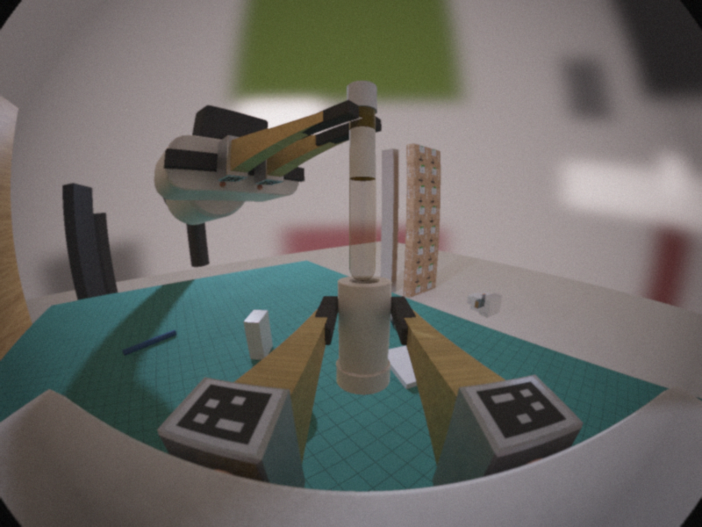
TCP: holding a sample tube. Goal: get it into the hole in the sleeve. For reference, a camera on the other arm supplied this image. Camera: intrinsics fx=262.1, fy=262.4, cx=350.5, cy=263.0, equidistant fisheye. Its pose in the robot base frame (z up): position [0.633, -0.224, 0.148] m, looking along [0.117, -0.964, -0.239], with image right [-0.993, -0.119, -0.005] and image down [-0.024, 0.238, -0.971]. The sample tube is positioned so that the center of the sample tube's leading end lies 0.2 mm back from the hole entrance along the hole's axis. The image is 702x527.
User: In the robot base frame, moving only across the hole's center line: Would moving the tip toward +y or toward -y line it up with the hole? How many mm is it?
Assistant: Unclear from this view: probably between 4.0 mm -y and 6.0 mm +y. A closer look or another angle would help.

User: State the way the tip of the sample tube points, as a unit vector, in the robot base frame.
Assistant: [-0.01, 0.10, -0.99]

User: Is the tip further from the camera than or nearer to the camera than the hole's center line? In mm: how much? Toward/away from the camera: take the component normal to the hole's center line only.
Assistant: Can't tell exactly from this view: probably between 8.0 mm nearer and 2.0 mm further. A closer look or another angle would help.

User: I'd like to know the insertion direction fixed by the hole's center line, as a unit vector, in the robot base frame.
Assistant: [-0.01, 0.10, -0.99]

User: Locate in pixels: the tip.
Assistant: [362, 280]

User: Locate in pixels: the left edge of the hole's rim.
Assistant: [351, 280]

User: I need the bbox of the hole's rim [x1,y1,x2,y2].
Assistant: [351, 277, 378, 283]

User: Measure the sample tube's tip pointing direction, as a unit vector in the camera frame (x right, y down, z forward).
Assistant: [0.00, 0.99, 0.14]

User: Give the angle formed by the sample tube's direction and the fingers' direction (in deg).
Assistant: 93 deg

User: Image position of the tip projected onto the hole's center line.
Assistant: [364, 280]

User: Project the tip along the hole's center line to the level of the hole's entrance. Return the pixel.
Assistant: [362, 281]

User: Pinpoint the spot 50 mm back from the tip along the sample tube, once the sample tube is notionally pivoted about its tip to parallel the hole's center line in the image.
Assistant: [362, 176]
